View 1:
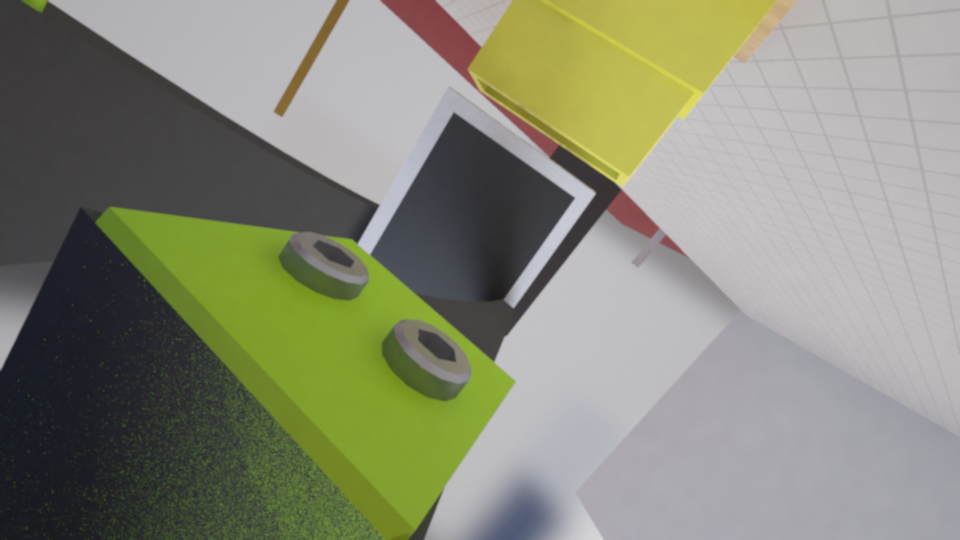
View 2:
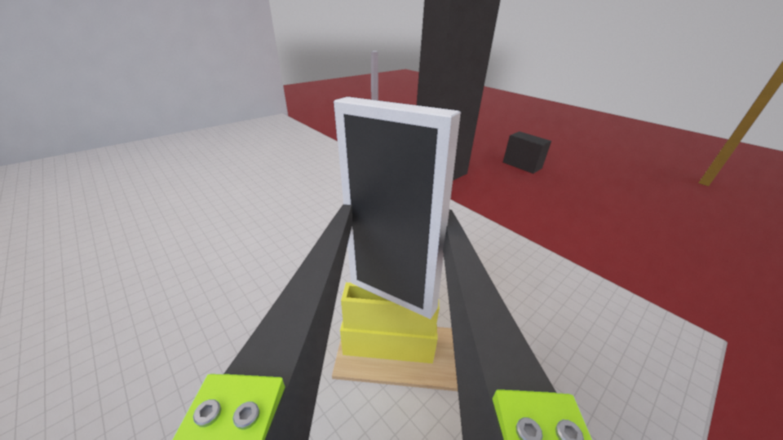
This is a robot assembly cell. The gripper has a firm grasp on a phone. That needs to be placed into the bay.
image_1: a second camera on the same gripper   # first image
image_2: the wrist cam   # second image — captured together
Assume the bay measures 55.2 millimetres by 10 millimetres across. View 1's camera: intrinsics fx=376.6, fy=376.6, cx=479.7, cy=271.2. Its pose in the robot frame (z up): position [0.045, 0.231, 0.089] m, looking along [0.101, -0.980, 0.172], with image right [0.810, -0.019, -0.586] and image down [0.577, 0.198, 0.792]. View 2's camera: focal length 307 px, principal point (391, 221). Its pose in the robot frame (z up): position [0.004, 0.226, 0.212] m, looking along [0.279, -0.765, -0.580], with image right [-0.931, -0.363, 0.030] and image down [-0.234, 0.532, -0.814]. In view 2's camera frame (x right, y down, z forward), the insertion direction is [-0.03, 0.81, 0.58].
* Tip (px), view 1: (524, 142)
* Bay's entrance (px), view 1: (546, 129)
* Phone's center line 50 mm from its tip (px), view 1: (439, 273)
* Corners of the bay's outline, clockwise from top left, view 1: (476, 77), (619, 173), (616, 180), (484, 91)
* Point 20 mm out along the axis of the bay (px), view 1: (509, 180)
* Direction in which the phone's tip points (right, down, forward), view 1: [0.55, -0.81, -0.22]
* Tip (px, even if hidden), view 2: (392, 295)
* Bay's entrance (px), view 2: (390, 295)
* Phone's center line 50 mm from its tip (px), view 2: (392, 224)
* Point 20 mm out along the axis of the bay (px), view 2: (391, 272)
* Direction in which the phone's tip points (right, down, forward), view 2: [0.00, 0.85, 0.53]
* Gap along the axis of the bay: 9 mm
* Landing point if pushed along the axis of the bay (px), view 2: (391, 304)
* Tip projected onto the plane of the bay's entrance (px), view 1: (541, 118)
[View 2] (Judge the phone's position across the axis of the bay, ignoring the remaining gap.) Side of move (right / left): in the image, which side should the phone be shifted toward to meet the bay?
Left
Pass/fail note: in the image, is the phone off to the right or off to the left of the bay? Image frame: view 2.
Off to the right
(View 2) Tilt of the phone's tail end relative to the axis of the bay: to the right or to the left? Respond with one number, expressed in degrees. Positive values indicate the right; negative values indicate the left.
-2
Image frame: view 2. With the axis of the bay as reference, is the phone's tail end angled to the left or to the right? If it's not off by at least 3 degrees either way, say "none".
none
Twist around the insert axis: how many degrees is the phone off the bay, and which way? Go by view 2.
26°, clockwise
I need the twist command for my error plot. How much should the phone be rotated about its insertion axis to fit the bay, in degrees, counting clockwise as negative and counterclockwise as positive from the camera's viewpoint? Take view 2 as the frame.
26°
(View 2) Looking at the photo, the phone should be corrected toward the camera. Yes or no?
No
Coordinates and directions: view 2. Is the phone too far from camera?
No
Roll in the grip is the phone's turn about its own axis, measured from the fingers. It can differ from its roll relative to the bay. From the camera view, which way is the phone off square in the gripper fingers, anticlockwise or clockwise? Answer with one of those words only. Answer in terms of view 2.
clockwise
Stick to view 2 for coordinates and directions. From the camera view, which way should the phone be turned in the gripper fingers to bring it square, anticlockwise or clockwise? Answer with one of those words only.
anticlockwise
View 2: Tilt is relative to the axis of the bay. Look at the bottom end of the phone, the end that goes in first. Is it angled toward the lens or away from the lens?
toward
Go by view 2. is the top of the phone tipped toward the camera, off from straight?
no
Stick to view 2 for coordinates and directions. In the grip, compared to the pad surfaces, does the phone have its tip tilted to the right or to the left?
Right
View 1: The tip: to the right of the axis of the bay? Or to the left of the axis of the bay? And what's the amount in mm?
Left, 3 mm
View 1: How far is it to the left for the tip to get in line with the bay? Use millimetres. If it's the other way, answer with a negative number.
-3
